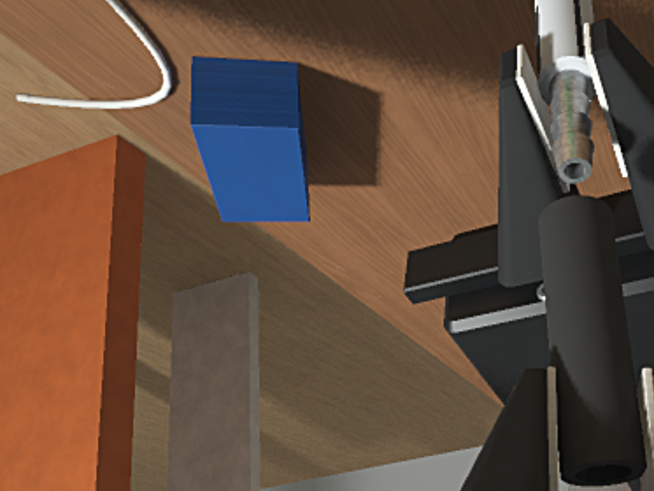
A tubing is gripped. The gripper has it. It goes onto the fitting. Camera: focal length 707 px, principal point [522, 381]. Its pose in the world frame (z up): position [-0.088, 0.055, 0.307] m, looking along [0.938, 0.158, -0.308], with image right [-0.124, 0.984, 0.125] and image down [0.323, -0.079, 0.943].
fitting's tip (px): [574, 170]
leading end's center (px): [575, 218]
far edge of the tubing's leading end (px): [576, 239]
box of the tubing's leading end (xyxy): [538, 193, 611, 240]
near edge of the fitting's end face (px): [573, 158]
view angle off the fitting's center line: 43 degrees
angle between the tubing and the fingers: 8 degrees
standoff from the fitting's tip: 12.0 mm
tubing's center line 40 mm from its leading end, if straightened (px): [590, 444]
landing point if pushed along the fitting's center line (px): [571, 164]
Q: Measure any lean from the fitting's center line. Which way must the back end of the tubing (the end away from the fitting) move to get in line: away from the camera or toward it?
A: Toward it
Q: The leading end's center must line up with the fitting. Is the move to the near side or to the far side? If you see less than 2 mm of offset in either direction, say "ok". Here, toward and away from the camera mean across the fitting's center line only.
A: ok
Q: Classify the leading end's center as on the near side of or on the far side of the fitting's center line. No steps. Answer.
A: near side
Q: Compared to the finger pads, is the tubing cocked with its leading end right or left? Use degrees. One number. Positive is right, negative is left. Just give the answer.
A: -4
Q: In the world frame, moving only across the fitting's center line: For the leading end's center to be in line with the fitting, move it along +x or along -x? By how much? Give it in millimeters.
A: +x, 1.2 mm
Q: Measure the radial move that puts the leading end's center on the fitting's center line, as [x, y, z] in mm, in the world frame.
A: [1.2, 0.8, 0.4]
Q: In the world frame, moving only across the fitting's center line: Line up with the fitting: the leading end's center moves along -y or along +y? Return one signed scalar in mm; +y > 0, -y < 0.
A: 0.8
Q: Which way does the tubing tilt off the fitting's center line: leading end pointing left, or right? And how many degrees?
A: left, 2 degrees
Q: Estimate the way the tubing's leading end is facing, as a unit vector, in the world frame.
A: [0.11, 0.08, -0.99]
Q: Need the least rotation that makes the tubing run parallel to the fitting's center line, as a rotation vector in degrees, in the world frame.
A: [3, -5, 0]
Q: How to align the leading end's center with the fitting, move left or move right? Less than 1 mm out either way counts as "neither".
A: neither
